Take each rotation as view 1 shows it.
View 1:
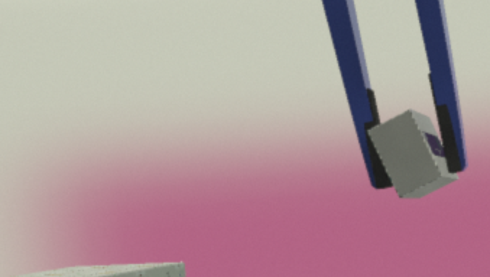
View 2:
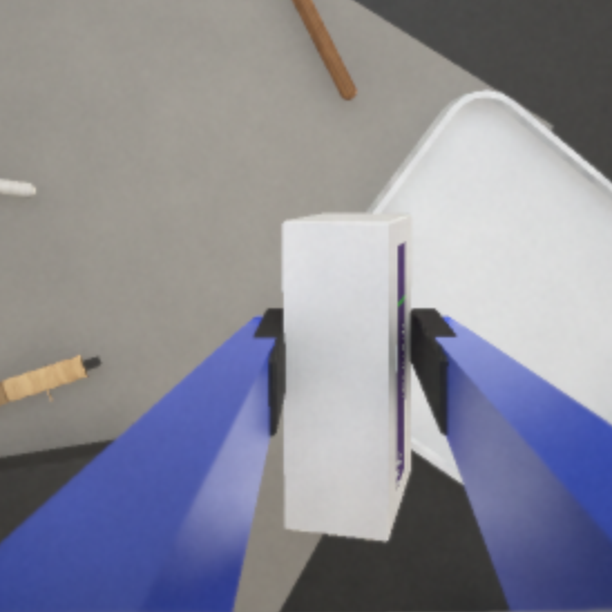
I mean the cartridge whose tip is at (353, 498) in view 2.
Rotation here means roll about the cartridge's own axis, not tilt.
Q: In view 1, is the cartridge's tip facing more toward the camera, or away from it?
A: Toward
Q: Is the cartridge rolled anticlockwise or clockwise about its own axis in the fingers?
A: Anticlockwise
